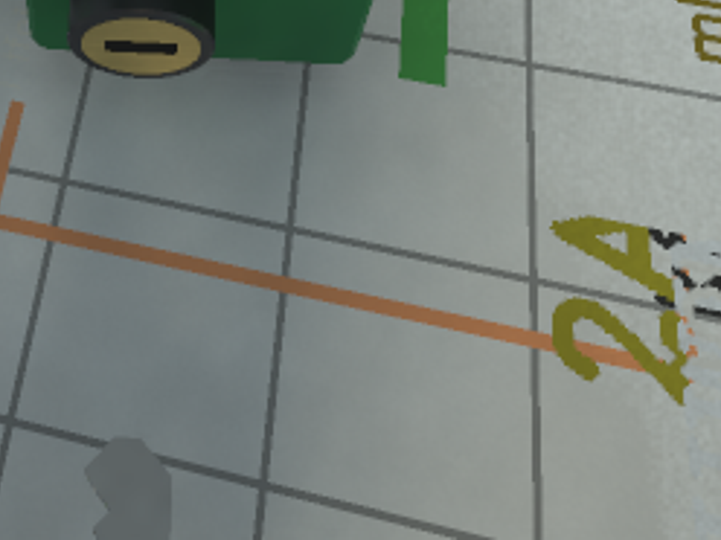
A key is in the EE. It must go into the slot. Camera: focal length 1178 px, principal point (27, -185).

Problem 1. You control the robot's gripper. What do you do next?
It's lined up and straight, so push it straight in.
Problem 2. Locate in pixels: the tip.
(127, 440)
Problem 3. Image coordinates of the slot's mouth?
(140, 47)
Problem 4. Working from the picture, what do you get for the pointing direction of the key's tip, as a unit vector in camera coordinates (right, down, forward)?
[0.08, -0.79, 0.61]
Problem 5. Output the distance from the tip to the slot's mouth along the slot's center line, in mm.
43.1 mm
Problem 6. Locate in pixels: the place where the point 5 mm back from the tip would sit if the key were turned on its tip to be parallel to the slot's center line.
(125, 497)
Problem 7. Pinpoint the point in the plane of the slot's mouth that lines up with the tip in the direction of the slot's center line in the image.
(140, 47)
